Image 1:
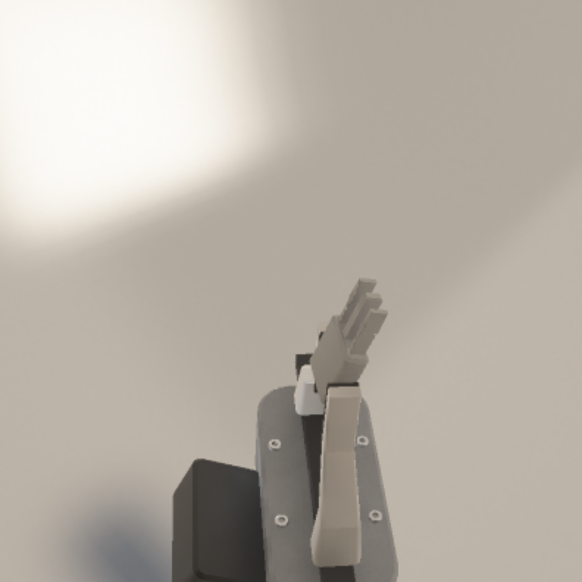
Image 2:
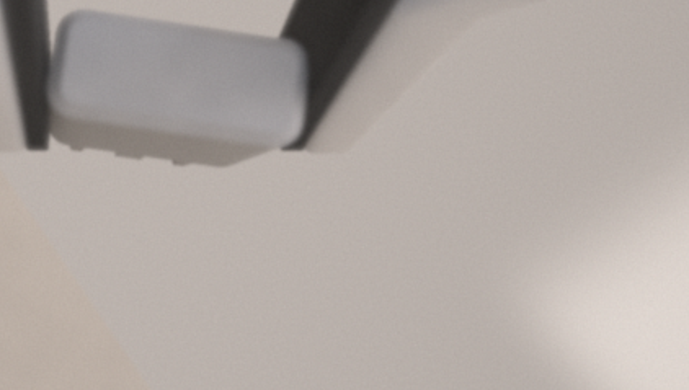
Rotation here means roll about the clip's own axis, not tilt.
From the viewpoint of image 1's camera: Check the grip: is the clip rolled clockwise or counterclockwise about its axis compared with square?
Counterclockwise
